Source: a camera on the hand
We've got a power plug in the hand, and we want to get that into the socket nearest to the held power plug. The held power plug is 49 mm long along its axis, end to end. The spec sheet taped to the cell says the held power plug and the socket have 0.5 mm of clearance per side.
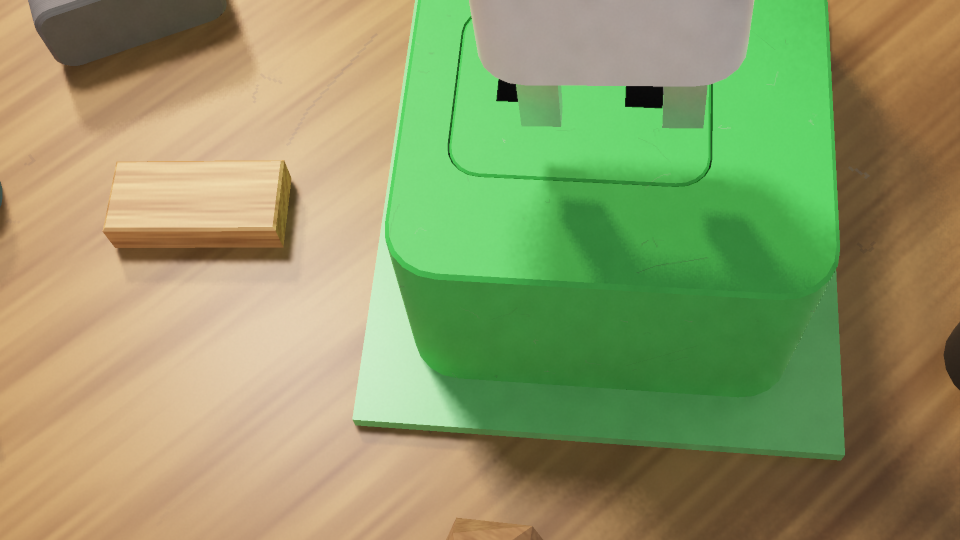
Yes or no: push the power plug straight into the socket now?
No. Tilt the power plug's top 3° right and 3° to the near side, pivoting on its tip. Move the power plug 5.1 mm left and 12.5 mm to the far side. Then guide it straight in.
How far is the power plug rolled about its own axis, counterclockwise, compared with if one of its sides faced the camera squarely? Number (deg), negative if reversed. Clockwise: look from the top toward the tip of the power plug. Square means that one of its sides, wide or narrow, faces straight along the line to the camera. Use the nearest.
-3
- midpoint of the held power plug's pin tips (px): [611, 119]
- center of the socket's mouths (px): [582, 92]
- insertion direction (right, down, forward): [0.06, 0.44, 0.90]
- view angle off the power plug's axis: 37°
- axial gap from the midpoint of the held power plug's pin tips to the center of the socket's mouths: 11.0 mm
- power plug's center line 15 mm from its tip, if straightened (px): [616, 61]
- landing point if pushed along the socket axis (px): [608, 156]
